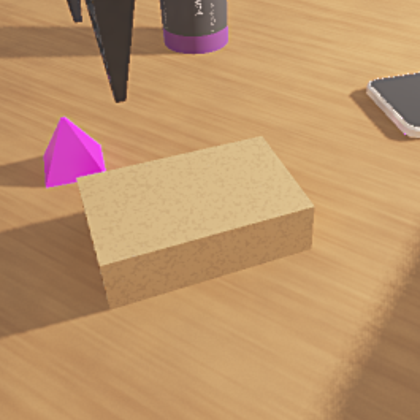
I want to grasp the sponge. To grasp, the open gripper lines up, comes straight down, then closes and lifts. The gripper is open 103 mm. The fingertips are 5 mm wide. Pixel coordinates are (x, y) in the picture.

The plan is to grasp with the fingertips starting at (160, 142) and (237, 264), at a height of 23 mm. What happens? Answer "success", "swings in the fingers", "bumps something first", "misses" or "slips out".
success
